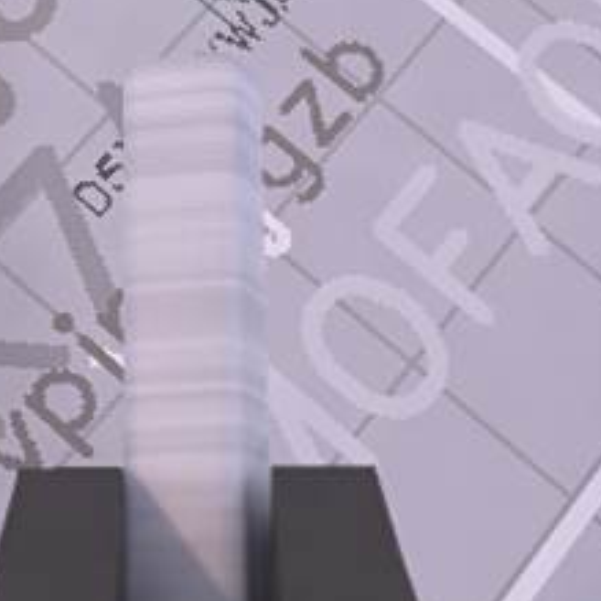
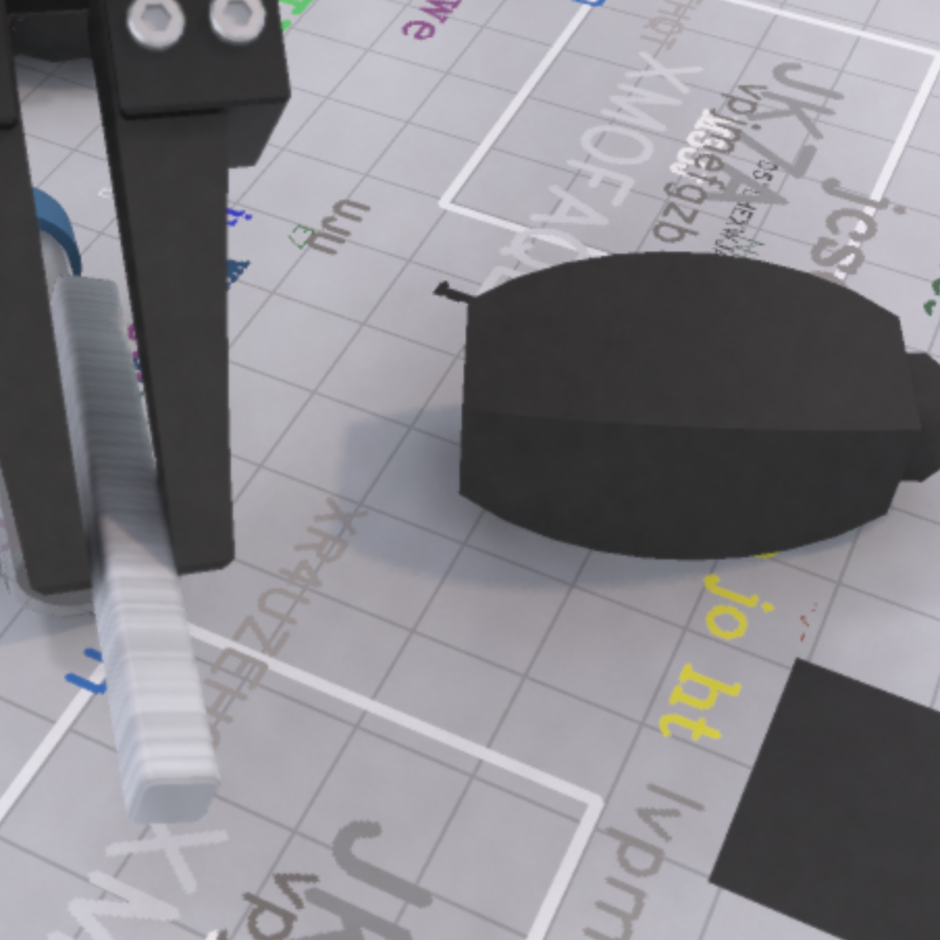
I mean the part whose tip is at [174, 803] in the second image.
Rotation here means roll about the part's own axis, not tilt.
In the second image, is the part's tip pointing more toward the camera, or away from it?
Toward
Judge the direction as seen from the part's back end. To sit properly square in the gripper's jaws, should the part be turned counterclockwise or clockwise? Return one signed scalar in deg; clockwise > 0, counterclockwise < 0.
+17
